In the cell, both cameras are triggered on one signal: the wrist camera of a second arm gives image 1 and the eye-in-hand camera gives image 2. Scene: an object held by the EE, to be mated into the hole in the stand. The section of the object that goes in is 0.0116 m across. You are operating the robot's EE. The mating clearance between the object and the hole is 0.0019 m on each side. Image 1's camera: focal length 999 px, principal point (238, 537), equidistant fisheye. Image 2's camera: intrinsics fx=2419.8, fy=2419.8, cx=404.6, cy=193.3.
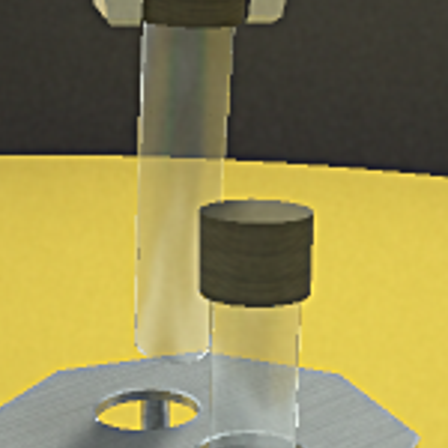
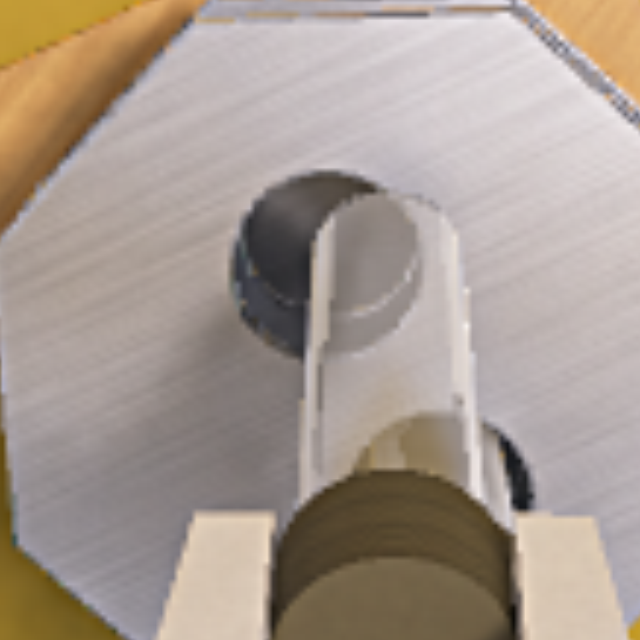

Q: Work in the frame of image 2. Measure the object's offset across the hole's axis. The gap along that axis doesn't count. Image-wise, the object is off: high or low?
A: High
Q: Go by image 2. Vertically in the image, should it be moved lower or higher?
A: Lower
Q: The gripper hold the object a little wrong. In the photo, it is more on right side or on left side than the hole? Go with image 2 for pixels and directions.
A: Right side
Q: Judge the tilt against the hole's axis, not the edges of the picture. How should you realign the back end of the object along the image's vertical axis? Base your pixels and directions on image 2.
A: Tilt it up
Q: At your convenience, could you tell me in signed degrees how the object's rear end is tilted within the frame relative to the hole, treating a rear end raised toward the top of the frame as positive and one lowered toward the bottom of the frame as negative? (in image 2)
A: -10°
